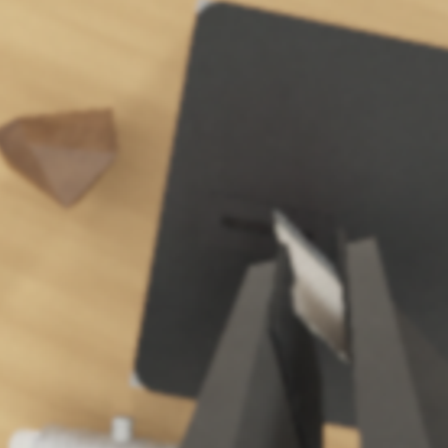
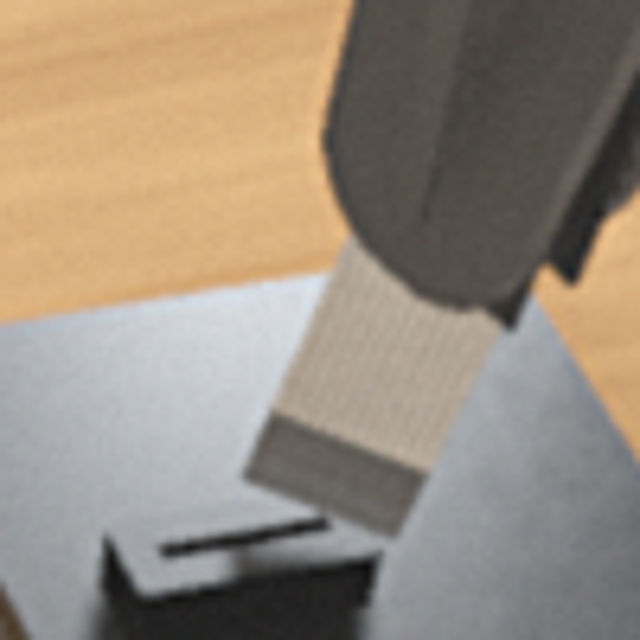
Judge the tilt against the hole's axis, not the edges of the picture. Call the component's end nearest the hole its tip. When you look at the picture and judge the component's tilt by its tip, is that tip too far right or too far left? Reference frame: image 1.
The tip is too far left.
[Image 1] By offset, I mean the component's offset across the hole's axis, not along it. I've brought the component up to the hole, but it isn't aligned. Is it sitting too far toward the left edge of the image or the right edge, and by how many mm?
The right edge, 6.6 mm
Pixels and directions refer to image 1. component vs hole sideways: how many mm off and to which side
6.6 mm, right
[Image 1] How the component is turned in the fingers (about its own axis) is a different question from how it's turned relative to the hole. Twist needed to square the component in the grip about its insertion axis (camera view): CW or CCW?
CW
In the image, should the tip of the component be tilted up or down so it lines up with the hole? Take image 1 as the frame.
down
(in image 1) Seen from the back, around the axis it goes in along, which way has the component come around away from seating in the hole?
Clockwise
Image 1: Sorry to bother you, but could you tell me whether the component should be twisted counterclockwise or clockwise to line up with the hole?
Counterclockwise
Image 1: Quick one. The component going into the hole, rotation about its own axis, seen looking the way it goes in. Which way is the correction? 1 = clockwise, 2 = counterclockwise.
2
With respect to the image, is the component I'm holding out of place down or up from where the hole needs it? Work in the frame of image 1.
down
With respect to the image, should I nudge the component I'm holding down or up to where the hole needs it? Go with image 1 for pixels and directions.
up
